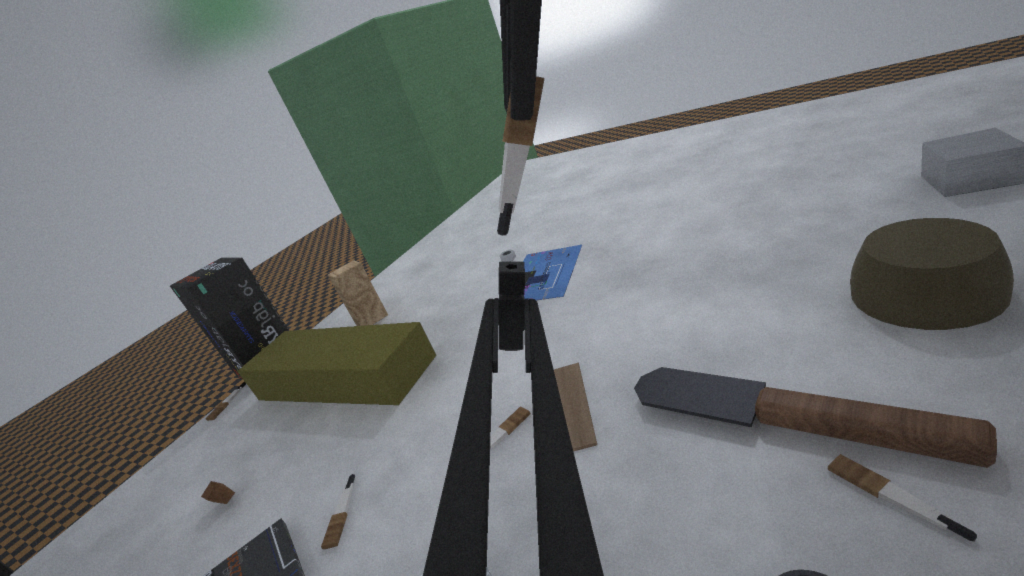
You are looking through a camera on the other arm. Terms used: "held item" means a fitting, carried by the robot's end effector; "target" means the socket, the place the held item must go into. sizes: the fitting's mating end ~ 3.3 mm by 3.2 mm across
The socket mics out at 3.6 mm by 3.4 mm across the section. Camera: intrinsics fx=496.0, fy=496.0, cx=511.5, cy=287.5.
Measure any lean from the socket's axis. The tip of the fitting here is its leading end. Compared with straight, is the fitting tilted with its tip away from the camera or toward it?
It's tilted with its tip toward the camera.

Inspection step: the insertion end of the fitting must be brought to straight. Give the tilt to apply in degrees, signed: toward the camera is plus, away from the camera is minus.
-6.7°

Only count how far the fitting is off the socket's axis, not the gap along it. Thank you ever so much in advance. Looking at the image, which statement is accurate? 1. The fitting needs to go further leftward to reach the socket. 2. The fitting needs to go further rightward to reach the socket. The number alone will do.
2

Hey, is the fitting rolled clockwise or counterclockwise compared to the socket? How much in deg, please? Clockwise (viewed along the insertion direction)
Unclear from this view: probably between 14.0° counterclockwise and 55.0° counterclockwise. I'd look again from closer, or from another side.

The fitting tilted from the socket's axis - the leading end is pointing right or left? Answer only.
Left
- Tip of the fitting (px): (502, 234)
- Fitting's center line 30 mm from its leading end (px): (520, 127)
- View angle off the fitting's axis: 73.8°
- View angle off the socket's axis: 63.3°
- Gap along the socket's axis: 10.5 mm
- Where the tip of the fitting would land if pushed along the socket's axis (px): (502, 266)
